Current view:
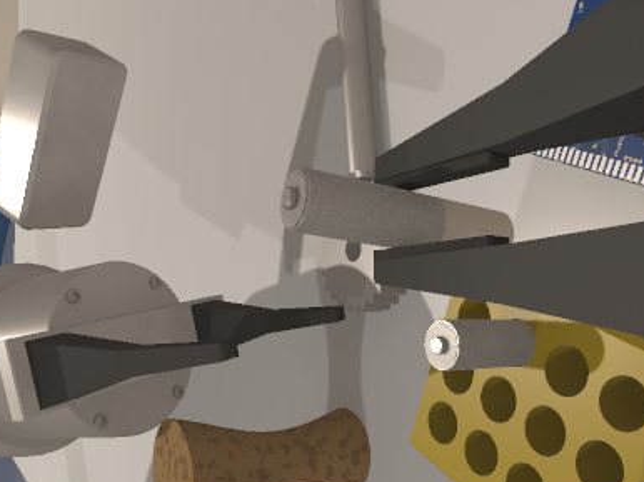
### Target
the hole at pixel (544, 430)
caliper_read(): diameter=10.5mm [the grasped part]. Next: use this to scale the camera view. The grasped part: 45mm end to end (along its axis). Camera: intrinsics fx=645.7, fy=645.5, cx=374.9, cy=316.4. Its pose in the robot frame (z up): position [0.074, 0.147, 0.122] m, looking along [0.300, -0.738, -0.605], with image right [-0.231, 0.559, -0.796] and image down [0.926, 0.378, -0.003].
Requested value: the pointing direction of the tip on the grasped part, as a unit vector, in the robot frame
[0.04, 0.10, -0.99]
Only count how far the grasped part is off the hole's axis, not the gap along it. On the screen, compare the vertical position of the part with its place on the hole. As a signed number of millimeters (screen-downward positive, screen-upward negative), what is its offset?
-39.8 mm
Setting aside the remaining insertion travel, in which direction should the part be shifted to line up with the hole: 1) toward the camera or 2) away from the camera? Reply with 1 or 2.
2
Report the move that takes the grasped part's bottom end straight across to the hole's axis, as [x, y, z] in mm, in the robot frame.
[37.5, 13.8, 0.0]
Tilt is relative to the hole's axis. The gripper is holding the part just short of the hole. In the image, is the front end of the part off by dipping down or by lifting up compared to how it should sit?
down
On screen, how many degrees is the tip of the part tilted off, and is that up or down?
5°, down
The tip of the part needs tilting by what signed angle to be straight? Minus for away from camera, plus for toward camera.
-4°
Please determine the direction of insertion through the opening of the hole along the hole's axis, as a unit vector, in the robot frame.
[0.00, 0.00, -1.00]
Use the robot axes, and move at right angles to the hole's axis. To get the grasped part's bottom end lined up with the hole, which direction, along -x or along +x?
+x
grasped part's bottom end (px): (496, 238)
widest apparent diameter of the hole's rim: 52 px
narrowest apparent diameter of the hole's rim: 40 px
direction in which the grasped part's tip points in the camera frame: [0.84, 0.08, 0.54]
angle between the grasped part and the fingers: 95°
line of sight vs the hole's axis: 39°
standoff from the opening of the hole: 16.9 mm
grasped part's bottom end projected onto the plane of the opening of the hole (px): (550, 244)
